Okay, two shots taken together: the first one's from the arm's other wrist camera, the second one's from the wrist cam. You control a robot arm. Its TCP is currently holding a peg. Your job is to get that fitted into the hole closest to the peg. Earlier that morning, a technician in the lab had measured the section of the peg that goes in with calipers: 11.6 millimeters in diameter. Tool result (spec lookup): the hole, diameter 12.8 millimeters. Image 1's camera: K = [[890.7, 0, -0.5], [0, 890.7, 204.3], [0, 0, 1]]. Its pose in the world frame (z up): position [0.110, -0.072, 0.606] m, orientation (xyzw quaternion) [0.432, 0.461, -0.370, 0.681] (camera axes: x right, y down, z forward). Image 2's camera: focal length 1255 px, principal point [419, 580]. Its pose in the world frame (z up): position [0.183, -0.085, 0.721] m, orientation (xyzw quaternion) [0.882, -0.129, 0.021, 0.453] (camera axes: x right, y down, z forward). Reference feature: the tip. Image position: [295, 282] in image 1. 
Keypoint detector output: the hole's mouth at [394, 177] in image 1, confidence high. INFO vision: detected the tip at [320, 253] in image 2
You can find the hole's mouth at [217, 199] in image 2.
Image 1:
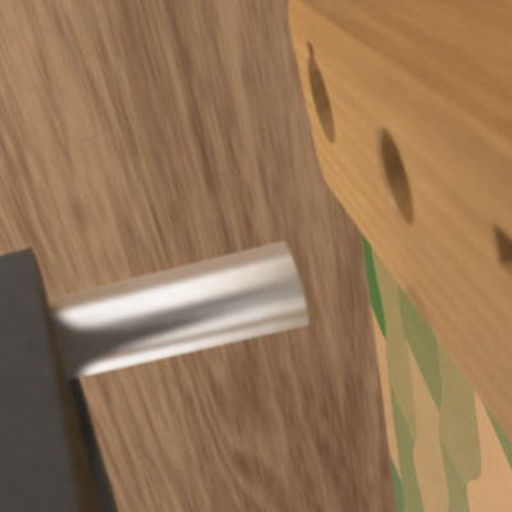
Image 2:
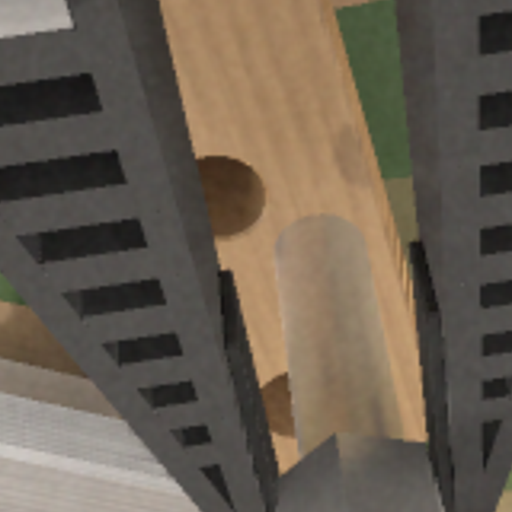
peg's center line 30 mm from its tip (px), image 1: [80, 333]
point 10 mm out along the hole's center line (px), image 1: [313, 197]
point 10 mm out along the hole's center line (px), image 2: [222, 248]
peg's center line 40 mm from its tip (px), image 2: [359, 489]
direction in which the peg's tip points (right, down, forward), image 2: [-0.15, -0.78, 0.61]
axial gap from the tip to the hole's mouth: 14 mm
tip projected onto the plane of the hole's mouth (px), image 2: [308, 183]
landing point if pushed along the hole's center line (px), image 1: [406, 257]
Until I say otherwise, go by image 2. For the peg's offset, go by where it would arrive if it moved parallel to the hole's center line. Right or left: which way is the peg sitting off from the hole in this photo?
right
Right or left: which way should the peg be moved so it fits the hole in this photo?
left
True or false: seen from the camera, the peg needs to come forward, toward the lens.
False
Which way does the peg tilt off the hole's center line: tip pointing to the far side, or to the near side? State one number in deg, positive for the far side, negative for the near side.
+1
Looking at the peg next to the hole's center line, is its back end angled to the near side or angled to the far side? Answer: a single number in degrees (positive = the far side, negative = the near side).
-1
